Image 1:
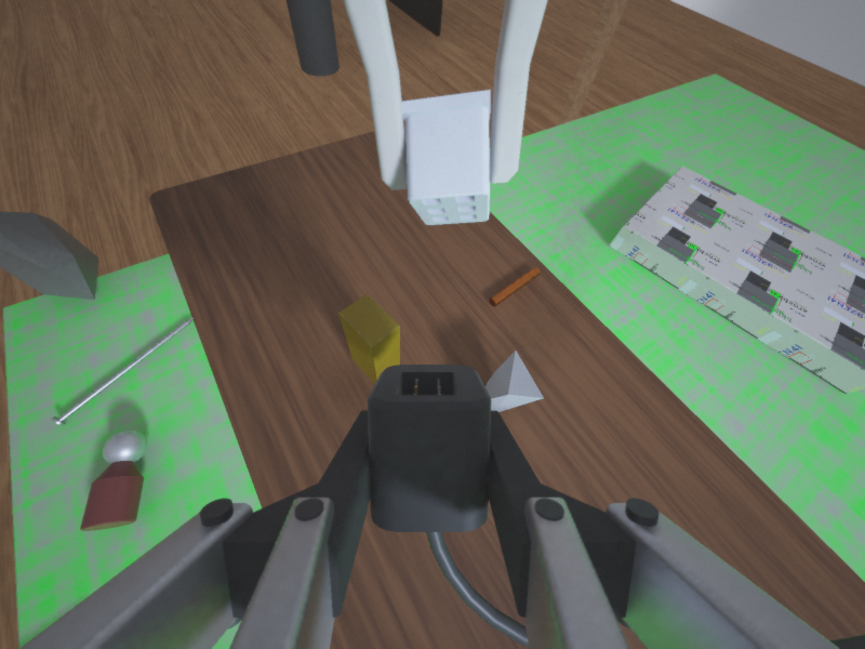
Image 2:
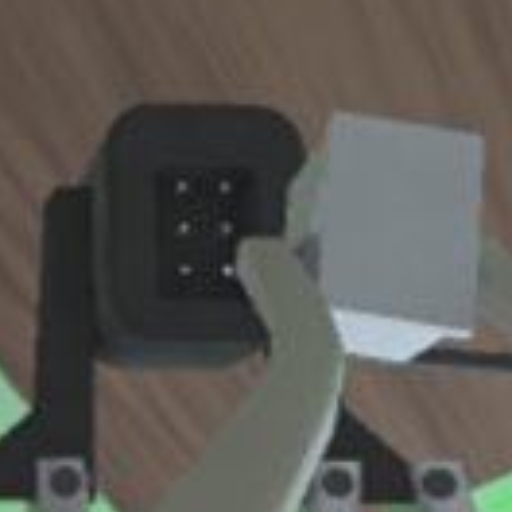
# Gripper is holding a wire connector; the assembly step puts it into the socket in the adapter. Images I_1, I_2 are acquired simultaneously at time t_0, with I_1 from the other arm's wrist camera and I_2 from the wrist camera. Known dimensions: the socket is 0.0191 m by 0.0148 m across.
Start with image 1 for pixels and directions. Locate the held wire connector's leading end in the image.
(452, 211)
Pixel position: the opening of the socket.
(427, 382)
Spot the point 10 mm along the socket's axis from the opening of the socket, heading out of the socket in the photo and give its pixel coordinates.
(427, 344)
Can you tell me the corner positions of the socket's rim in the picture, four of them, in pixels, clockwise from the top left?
(401, 371), (453, 371), (459, 395), (394, 395)
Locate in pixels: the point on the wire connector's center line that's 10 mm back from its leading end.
(451, 160)
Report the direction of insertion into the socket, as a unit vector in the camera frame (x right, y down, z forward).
[0.00, 0.99, 0.14]
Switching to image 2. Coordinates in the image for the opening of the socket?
(208, 233)
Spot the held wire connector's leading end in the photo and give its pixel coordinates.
(349, 268)
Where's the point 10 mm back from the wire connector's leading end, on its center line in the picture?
(380, 239)
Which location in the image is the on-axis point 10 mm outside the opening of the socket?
(226, 215)
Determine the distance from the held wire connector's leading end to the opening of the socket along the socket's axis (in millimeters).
40 mm
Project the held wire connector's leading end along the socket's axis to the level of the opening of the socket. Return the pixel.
(249, 327)
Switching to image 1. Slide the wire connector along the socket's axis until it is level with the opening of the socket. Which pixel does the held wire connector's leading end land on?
(450, 400)
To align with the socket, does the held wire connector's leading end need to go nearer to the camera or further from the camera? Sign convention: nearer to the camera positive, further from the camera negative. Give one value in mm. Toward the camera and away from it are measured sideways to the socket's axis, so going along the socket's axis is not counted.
-13
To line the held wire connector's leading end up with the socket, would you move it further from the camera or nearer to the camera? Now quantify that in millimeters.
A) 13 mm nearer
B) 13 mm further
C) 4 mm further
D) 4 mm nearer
B
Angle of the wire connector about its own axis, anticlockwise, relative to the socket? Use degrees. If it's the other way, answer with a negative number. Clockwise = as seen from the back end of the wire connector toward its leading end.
-9.6
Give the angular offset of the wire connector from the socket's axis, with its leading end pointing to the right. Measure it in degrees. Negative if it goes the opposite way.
+1.5
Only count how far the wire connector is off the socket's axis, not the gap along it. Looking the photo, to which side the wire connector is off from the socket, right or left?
Right
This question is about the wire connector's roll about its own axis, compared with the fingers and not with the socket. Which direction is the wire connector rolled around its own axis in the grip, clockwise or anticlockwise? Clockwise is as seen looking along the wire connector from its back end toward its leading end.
Clockwise
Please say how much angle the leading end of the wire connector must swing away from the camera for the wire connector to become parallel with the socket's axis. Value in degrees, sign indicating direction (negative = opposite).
+5.0
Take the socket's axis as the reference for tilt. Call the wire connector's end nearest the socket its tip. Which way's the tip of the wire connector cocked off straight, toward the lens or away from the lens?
Toward
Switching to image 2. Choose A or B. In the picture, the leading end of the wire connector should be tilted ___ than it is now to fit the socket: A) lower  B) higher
B
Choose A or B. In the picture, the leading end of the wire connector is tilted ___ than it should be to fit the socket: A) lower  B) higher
A
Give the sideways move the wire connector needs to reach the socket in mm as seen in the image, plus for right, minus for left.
-5 mm
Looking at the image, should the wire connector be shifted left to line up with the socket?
Yes
